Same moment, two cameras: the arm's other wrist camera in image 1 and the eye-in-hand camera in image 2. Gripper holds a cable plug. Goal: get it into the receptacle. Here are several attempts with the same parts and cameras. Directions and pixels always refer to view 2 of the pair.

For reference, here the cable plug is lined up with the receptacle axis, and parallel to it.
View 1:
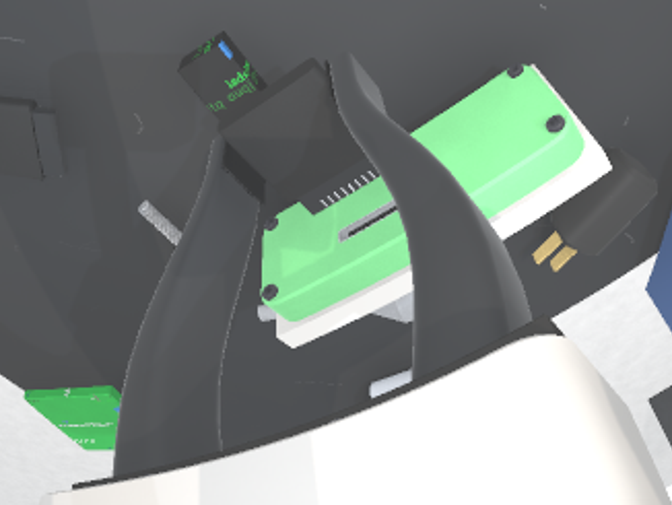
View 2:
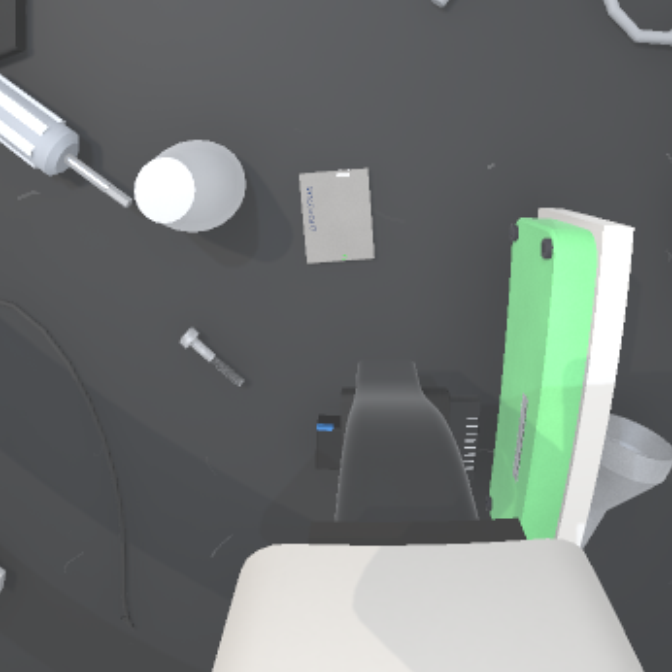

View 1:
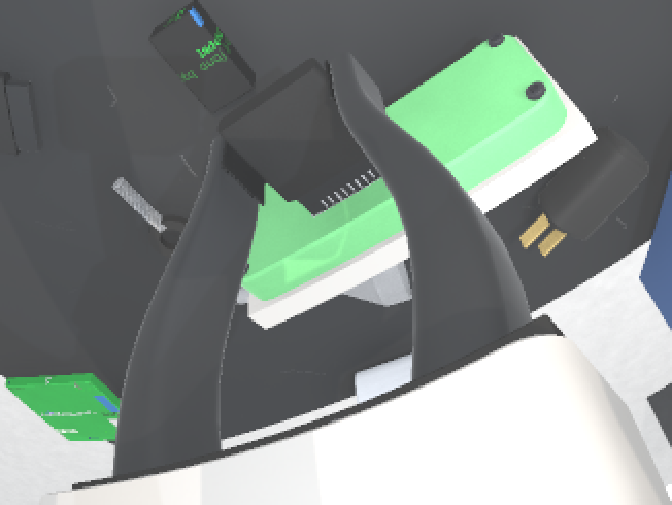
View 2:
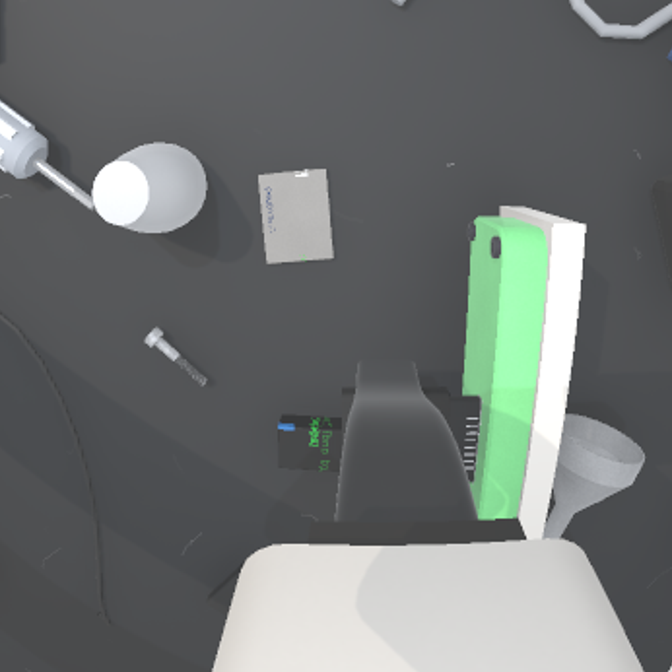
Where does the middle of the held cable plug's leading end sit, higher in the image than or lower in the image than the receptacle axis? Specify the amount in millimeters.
Higher, 0.1 mm

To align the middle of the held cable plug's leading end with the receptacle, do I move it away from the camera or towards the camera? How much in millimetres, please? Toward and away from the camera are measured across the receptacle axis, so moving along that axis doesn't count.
0.0 mm

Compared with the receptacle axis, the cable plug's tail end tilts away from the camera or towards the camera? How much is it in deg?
Towards, 0.2°

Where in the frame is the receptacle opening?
(476, 440)

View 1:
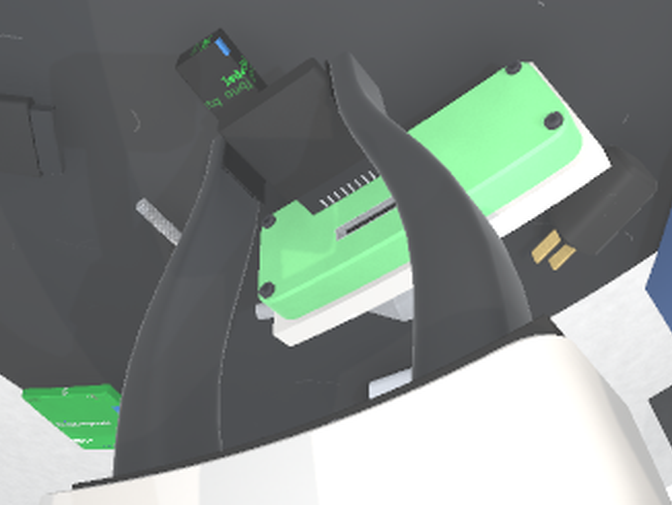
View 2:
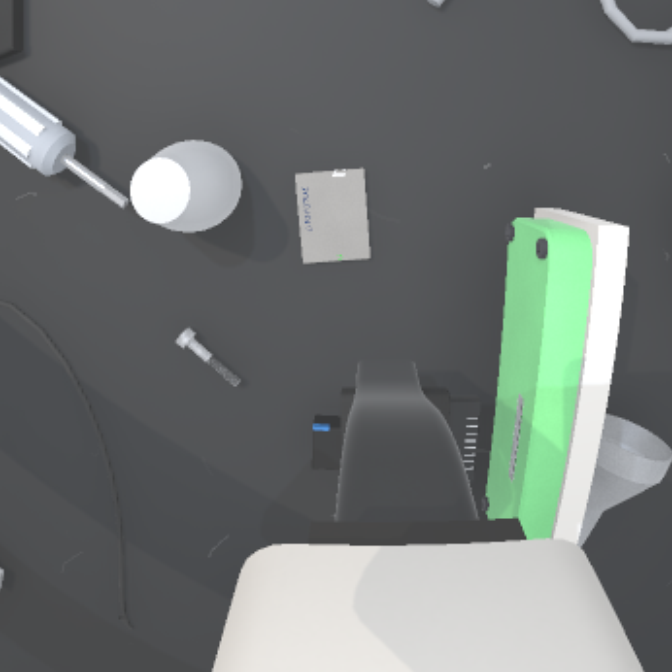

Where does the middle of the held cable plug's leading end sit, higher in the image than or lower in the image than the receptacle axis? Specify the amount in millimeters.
0.0 mm

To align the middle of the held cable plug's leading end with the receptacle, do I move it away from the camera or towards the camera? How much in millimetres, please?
0.0 mm

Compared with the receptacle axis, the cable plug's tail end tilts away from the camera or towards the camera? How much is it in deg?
Away, 0.1°

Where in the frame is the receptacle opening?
(516, 439)

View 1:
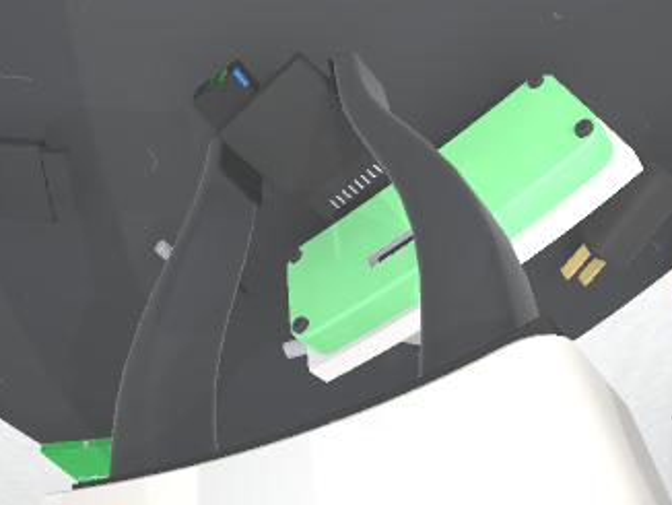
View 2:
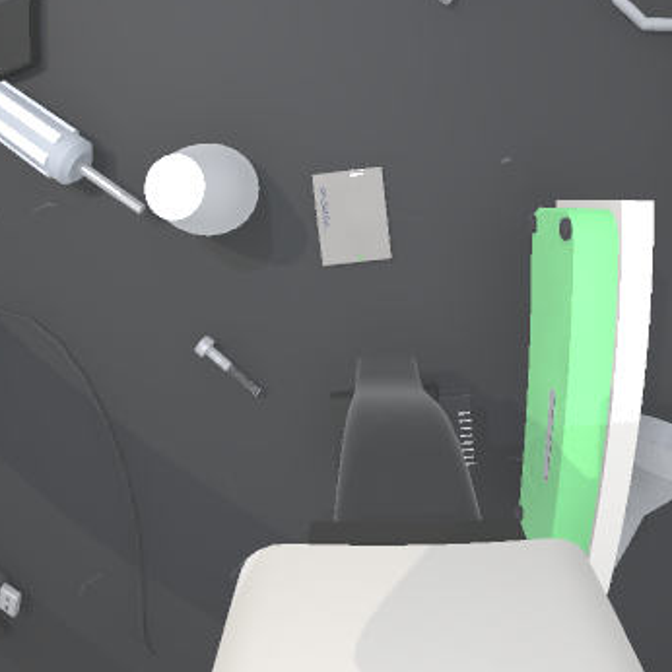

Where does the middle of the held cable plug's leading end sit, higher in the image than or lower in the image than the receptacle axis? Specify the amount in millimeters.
Higher, 1.8 mm

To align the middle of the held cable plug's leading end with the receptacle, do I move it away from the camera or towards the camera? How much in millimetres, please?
Towards, 4.3 mm

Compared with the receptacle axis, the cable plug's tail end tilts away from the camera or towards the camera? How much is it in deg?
Away, 8.7°

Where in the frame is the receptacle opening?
(549, 436)

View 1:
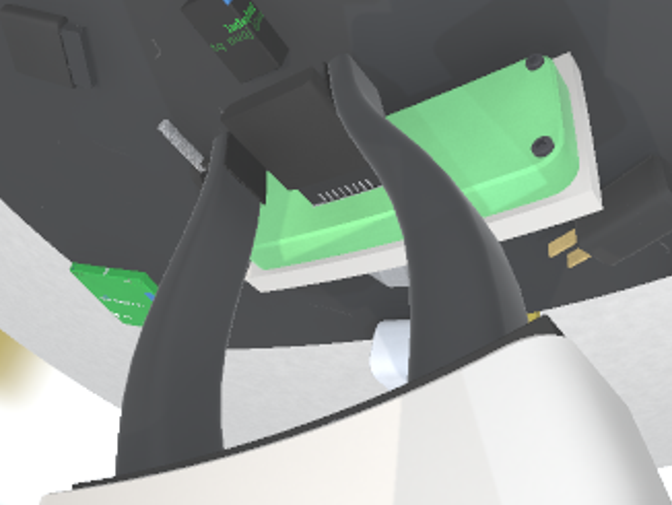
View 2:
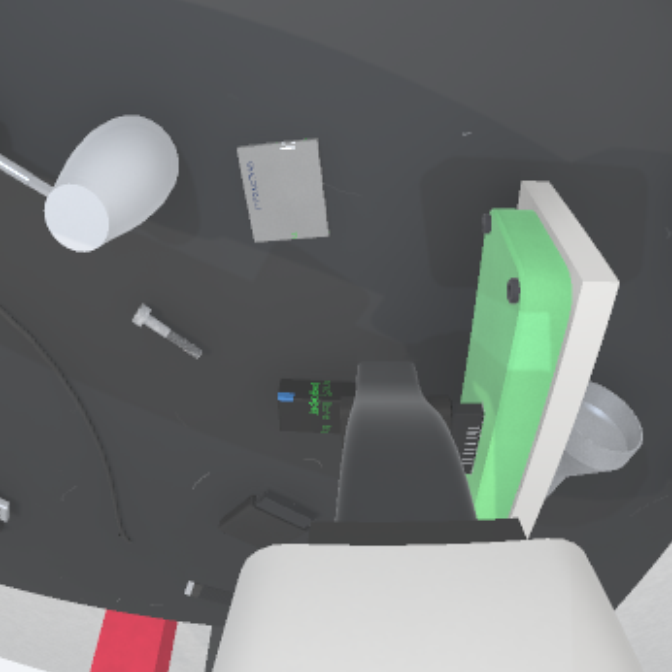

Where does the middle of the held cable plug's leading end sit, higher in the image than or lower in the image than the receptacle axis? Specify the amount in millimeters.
Higher, 0.1 mm

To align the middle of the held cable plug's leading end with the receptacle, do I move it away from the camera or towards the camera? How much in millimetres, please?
0.0 mm

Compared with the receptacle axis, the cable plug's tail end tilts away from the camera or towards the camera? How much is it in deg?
Towards, 0.1°

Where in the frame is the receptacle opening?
(476, 440)

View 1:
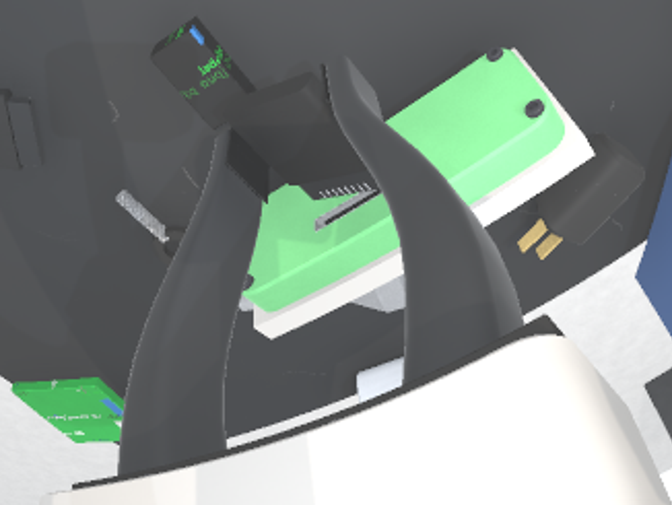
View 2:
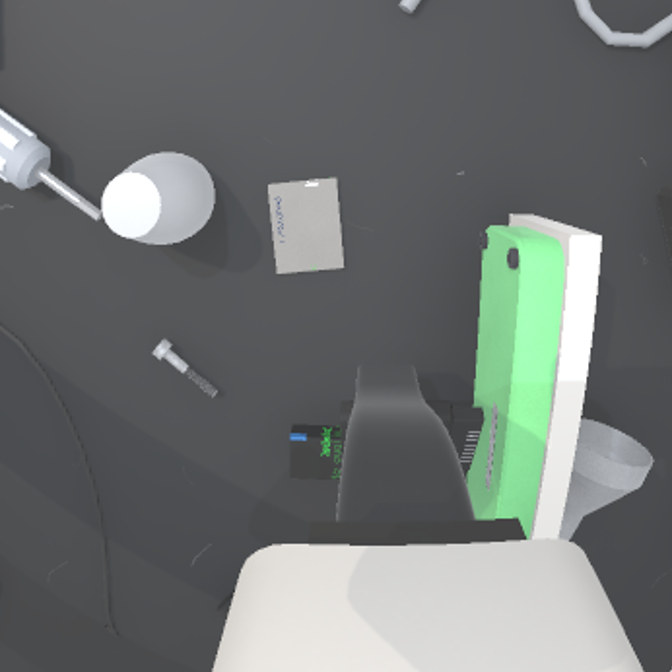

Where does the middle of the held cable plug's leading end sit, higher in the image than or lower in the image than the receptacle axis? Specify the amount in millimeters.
Higher, 2.7 mm

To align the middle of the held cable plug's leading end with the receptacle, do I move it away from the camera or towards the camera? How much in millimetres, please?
Away, 1.3 mm

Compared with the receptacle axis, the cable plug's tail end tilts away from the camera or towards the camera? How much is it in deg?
Away, 1.1°

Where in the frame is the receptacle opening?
(491, 448)
